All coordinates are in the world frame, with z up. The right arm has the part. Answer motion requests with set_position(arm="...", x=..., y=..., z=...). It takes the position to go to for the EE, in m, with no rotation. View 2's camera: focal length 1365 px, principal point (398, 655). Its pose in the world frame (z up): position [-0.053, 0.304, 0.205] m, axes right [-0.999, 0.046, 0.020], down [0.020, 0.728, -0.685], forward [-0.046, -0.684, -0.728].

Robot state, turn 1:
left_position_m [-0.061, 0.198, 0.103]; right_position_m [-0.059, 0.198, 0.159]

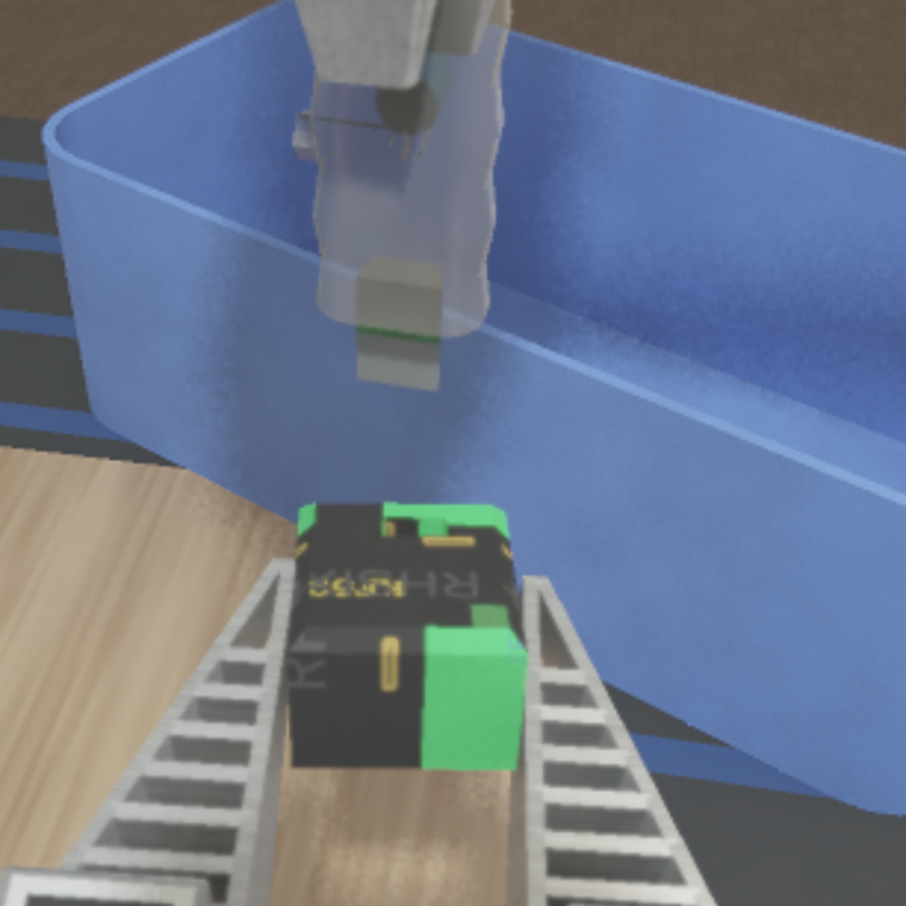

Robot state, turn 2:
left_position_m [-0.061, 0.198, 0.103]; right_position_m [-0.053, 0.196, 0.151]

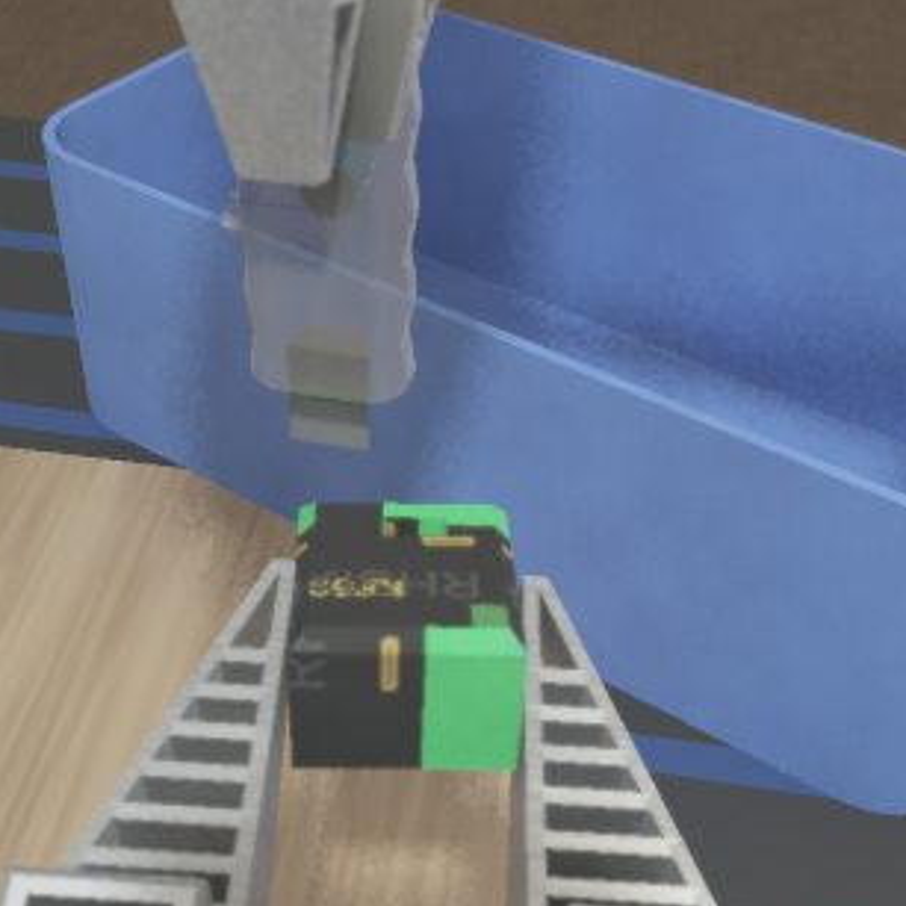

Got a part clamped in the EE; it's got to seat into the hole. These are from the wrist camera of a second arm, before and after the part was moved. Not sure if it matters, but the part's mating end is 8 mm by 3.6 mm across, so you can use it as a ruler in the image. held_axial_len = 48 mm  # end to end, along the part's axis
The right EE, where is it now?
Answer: [-0.053, 0.196, 0.151]

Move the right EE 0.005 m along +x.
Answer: set_position(arm="right", x=-0.048, y=0.196, z=0.151)
